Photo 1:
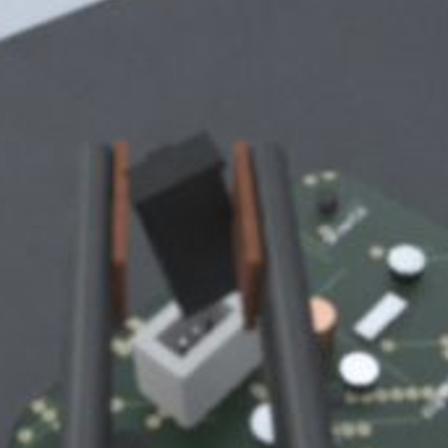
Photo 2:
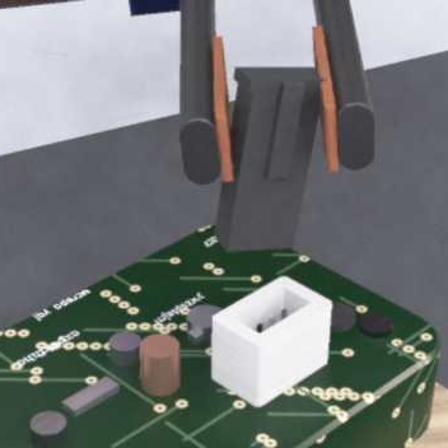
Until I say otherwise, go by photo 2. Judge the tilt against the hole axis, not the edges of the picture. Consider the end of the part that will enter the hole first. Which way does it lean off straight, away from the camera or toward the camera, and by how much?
Toward the camera, 7°
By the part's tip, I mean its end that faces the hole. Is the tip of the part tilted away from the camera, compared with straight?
No
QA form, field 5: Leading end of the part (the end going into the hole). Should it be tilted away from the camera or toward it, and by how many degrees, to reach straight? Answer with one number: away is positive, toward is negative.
7°
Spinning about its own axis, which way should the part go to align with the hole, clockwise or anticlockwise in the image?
It should go anticlockwise.
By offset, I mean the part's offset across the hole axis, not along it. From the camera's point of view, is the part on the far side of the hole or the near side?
The far side
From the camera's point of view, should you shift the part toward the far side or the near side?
The near side
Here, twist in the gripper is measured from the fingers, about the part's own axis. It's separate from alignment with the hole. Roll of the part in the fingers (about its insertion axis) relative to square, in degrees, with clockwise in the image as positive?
-23°
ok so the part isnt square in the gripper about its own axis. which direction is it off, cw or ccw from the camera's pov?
ccw
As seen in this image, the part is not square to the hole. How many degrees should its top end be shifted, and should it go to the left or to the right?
7 degrees, to the left
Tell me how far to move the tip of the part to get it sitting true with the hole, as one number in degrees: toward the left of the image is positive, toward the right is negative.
-7°
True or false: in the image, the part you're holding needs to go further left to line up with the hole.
False
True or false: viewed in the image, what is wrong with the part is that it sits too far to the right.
False
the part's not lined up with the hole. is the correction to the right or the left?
to the right
